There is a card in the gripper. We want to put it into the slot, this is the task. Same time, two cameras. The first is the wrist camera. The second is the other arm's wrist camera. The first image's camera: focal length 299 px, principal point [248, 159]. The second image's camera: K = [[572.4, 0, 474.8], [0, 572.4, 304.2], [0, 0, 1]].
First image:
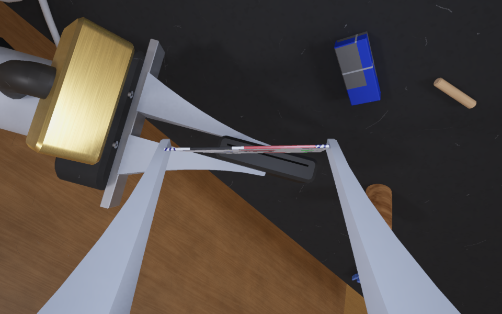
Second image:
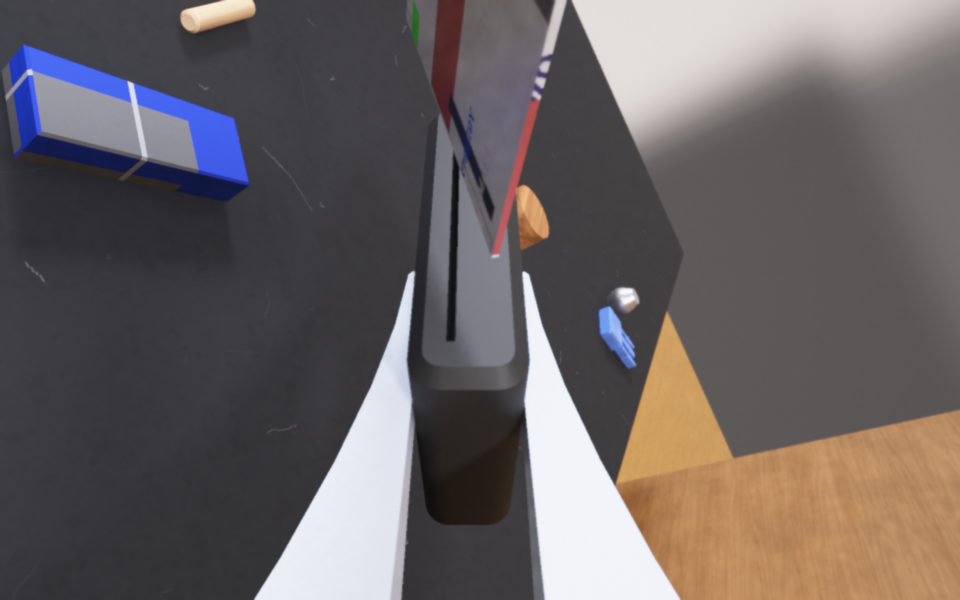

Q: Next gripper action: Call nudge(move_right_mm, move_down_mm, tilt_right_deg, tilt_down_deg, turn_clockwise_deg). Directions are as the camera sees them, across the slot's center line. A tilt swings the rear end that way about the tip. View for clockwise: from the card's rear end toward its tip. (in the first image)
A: nudge(-3.9, 0.3, 8, -5, 15)

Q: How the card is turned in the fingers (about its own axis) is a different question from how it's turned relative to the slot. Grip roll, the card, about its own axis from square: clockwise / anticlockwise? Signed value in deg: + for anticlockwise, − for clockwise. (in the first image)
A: 0.7
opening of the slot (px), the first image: [267, 155]
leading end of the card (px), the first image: [273, 152]
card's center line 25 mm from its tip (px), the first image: [268, 151]
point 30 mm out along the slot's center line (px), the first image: [267, 149]
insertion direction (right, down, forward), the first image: [0.06, 0.08, 0.99]
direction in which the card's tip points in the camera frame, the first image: [0.20, -0.01, 0.98]
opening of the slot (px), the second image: [454, 210]
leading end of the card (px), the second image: [444, 119]
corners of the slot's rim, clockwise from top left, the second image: [453, 124], [460, 124], [455, 335], [446, 335]
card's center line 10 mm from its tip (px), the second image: [451, 57]
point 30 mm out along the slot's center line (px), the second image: [450, 19]
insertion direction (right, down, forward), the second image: [-0.01, 0.67, 0.75]
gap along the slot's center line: 1.42 cm
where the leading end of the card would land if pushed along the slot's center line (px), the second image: [447, 196]
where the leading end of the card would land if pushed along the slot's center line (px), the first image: [273, 154]
